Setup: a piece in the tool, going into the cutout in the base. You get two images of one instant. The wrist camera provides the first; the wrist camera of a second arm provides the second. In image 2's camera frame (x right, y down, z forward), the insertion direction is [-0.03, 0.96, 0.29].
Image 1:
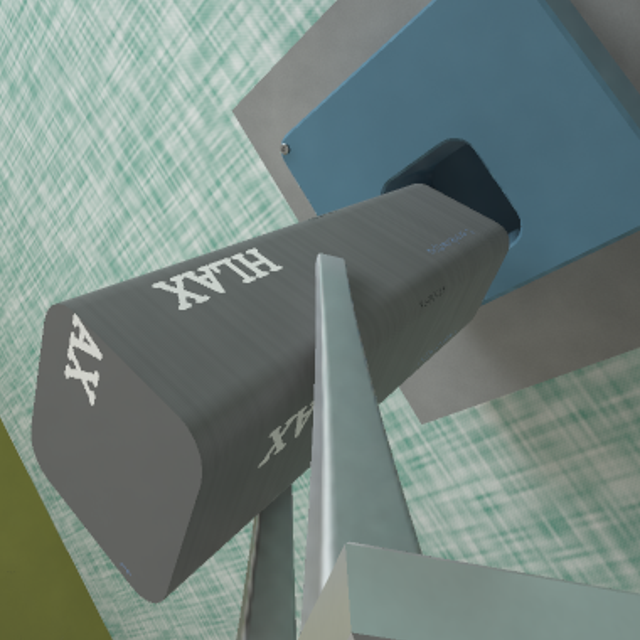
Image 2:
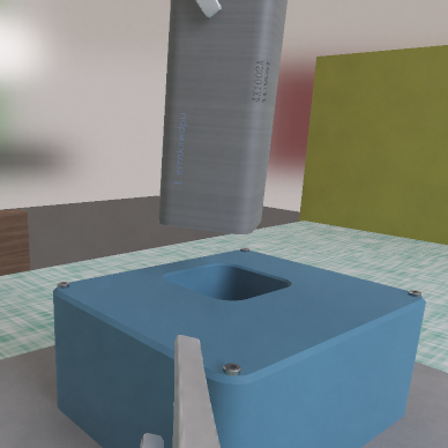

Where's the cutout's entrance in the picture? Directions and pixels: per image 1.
(446, 211)
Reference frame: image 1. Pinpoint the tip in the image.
(437, 254)
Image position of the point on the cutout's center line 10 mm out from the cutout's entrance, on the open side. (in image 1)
(436, 217)
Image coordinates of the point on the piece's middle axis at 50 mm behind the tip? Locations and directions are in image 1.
(360, 299)
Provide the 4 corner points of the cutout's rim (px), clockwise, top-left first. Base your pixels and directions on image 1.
(374, 192), (460, 131), (530, 234), (433, 285)
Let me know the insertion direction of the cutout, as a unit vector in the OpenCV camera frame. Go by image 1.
[0.58, -0.21, 0.79]
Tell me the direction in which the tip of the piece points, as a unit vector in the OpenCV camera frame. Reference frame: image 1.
[0.60, -0.17, 0.78]
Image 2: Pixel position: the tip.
(211, 221)
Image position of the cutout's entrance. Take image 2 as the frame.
(226, 279)
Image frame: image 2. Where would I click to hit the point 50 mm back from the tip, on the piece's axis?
(222, 99)
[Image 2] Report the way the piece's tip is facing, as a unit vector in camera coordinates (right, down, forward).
[-0.06, 0.95, 0.31]
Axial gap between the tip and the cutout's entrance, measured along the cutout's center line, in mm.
24 mm
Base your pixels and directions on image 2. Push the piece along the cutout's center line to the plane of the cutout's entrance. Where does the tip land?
(208, 273)
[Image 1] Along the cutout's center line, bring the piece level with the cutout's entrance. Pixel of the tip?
(462, 236)
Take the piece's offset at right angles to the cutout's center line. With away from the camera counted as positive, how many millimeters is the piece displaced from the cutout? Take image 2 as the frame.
7 mm
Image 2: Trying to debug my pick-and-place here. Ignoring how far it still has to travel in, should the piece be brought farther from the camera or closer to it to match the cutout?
Closer
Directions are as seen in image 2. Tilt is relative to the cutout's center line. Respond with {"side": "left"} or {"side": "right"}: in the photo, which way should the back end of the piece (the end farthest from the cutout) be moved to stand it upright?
{"side": "left"}
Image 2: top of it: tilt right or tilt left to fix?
left
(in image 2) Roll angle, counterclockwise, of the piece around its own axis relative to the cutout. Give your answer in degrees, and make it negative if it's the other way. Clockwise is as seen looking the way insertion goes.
31
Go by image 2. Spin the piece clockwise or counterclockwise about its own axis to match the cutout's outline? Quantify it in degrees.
clockwise, 31 deg
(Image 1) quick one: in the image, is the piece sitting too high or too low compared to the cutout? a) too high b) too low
b
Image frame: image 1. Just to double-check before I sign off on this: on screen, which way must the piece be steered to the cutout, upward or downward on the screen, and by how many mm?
Upward, 8 mm
